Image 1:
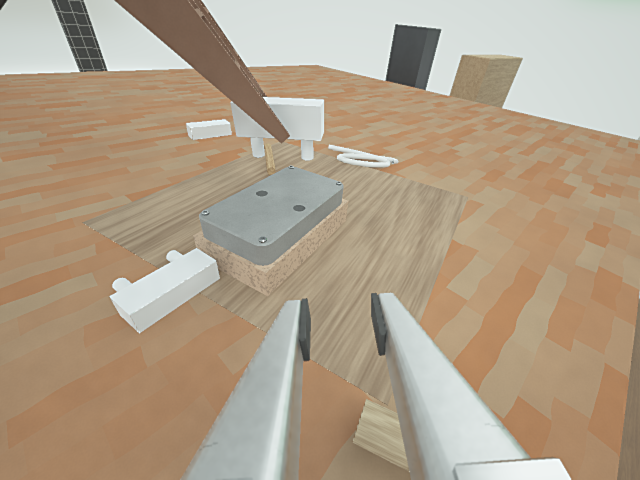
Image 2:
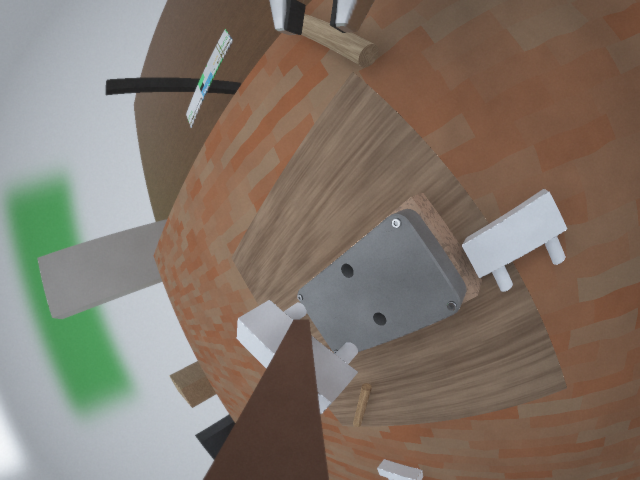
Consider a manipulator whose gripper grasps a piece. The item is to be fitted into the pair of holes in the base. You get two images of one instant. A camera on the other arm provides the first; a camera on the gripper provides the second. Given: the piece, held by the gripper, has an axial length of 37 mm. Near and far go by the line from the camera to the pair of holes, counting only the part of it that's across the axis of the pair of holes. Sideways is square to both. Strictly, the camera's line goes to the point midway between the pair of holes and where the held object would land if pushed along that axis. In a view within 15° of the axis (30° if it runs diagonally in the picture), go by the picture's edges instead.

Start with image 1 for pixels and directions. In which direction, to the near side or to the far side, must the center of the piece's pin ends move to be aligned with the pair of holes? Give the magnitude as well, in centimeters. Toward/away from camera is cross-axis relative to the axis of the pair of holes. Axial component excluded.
Near side, 0.8 cm
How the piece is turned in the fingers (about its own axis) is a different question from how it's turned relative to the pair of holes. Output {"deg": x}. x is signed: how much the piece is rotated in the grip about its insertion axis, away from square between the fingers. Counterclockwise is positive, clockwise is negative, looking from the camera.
{"deg": -20.7}
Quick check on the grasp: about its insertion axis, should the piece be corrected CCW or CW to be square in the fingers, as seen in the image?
CCW
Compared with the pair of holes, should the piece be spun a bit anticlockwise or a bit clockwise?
clockwise
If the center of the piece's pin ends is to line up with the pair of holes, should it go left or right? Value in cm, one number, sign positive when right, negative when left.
-0.3
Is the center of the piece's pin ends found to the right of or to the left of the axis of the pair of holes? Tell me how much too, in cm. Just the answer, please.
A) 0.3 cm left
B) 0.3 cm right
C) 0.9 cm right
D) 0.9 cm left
B
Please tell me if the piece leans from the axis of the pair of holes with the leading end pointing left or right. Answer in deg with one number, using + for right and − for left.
3.7
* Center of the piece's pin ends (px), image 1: [283, 157]
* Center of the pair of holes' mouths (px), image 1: [280, 200]
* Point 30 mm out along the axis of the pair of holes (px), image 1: [278, 163]
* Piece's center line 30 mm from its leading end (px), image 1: [279, 112]
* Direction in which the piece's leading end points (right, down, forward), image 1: [-0.02, 0.79, 0.62]
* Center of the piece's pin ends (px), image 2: [325, 328]
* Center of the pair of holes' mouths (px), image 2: [363, 295]
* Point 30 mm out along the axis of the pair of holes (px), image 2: [333, 318]
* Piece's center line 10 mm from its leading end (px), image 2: [314, 338]
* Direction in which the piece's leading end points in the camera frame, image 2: [0.60, -0.28, 0.75]
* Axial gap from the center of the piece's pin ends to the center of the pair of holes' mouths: 3.1 cm
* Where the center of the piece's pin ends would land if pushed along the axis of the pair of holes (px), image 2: [357, 303]
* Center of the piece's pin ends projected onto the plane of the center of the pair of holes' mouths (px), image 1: [283, 195]
